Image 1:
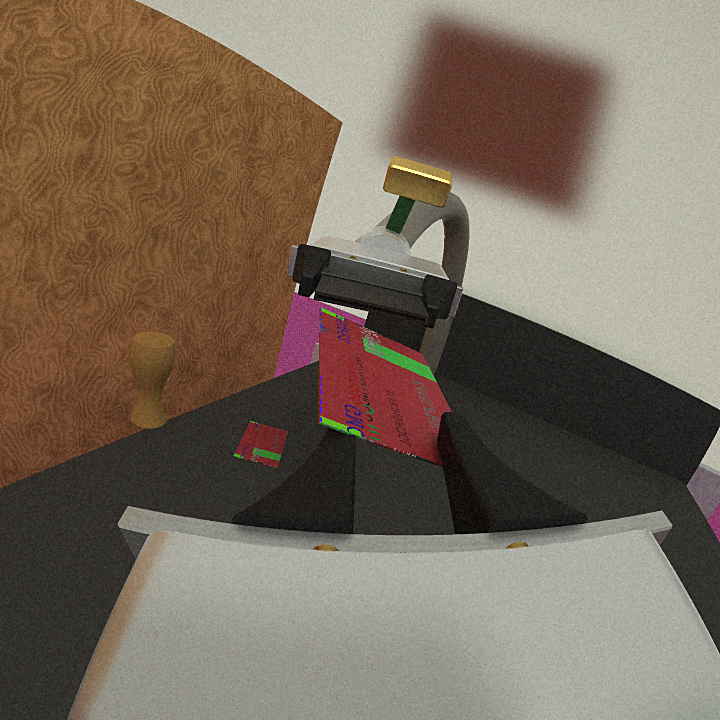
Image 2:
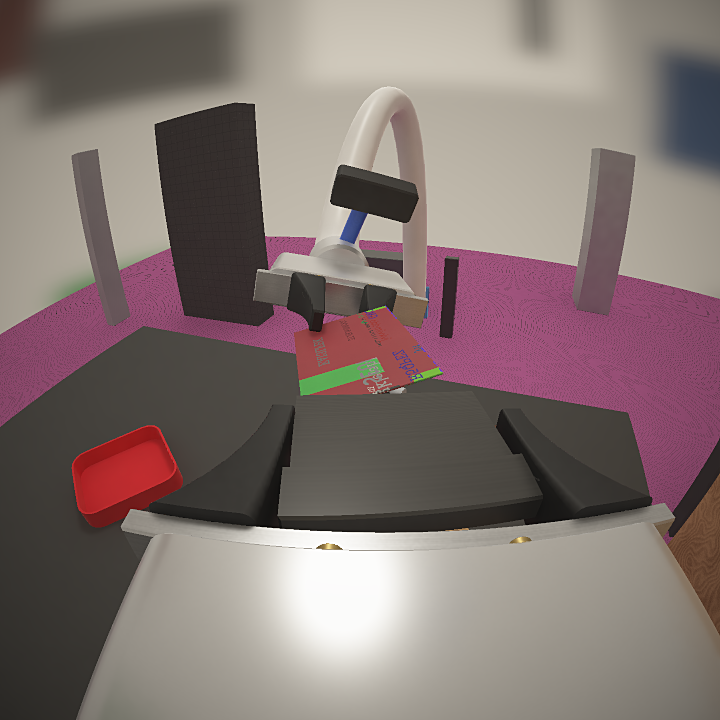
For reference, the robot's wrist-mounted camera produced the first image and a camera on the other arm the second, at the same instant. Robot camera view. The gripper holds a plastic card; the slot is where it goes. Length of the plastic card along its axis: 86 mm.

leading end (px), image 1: (373, 332)
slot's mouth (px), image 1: (372, 307)
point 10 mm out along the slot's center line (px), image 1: (372, 314)
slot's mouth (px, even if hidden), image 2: (387, 399)
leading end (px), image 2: (374, 395)
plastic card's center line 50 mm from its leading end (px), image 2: (351, 343)
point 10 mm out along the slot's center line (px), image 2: (382, 384)
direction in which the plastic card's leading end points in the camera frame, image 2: [0.19, 0.41, -0.89]
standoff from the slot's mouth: 0.0148 m
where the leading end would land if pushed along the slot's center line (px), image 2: (380, 417)
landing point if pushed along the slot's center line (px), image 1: (372, 321)

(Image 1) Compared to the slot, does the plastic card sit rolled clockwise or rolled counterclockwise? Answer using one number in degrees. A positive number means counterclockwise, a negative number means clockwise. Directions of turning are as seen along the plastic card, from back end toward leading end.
-14.8

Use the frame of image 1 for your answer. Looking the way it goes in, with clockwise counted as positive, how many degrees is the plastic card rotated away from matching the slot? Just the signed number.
+14.8

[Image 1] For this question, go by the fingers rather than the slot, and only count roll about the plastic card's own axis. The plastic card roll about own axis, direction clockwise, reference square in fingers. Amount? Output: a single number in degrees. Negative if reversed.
25.2

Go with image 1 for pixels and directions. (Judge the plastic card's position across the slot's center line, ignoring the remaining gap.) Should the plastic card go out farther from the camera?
No

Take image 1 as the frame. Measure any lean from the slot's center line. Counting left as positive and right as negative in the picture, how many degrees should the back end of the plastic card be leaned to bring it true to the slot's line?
5.5°

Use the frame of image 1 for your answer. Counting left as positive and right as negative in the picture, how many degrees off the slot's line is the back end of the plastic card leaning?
-5.5°

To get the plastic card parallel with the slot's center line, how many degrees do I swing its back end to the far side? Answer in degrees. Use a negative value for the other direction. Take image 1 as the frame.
-2.4

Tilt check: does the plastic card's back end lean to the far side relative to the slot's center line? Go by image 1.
yes

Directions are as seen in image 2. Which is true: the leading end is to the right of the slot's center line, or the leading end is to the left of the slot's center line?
left

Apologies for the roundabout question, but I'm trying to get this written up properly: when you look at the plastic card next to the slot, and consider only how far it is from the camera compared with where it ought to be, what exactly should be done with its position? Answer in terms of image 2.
Move it closer to the camera
